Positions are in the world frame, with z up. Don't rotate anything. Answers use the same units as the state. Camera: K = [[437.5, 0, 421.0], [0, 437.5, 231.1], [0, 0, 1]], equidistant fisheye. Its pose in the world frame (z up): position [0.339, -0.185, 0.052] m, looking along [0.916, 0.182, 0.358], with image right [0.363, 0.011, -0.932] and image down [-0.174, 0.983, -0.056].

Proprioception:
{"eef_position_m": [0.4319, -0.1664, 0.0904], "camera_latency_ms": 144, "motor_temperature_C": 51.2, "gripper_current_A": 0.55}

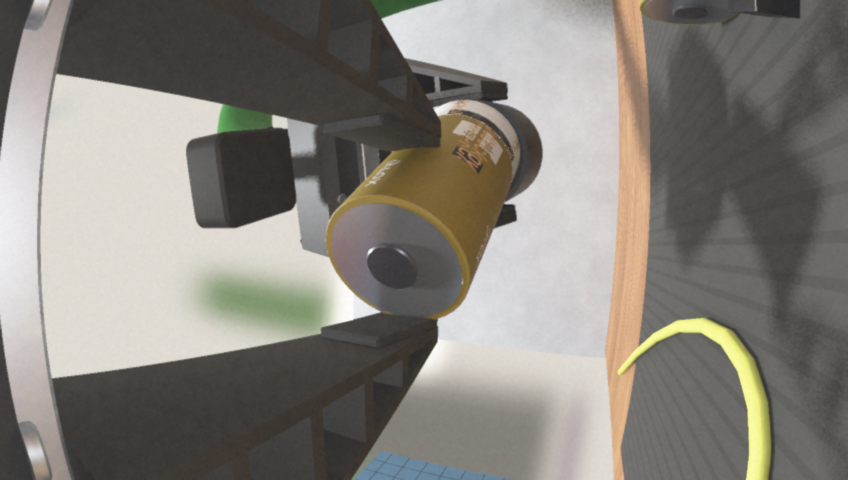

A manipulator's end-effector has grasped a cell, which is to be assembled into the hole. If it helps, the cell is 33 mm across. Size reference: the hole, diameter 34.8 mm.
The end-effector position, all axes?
[0.4319, -0.1664, 0.0904]
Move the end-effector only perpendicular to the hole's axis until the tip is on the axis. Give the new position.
[0.4321, -0.1638, 0.0916]
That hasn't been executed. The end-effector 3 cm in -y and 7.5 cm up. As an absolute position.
[0.4319, -0.1964, 0.1654]
